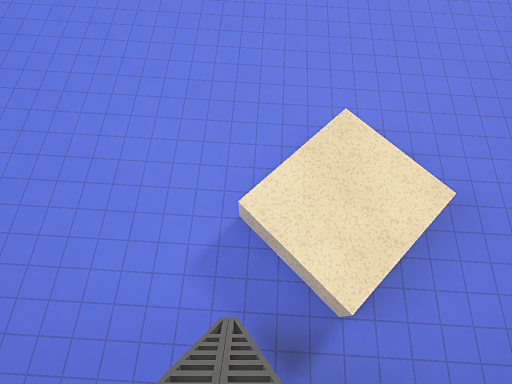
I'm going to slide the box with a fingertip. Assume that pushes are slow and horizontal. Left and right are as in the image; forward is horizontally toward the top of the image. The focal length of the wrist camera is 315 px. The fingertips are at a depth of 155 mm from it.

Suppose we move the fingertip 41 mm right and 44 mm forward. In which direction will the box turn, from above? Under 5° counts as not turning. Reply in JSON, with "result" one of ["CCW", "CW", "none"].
{"result": "none"}

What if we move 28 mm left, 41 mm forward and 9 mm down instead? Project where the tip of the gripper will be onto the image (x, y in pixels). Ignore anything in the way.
(183, 254)
